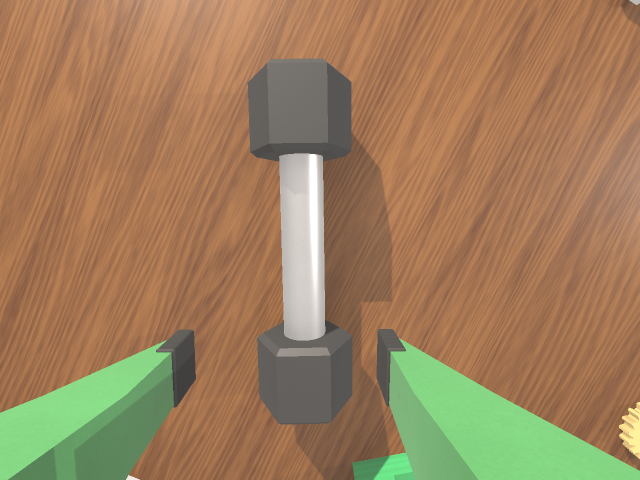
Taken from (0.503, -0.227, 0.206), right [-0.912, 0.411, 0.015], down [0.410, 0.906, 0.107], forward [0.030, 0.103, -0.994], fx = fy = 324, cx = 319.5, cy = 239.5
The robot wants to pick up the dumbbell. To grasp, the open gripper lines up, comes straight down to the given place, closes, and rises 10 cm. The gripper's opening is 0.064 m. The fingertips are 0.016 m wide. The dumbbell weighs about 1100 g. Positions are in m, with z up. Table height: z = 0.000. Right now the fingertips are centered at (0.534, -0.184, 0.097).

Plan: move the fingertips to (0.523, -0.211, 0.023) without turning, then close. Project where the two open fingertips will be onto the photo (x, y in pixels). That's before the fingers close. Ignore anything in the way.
(238, 247) and (351, 247)

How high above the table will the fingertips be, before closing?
0.023 m

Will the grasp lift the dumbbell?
Yes
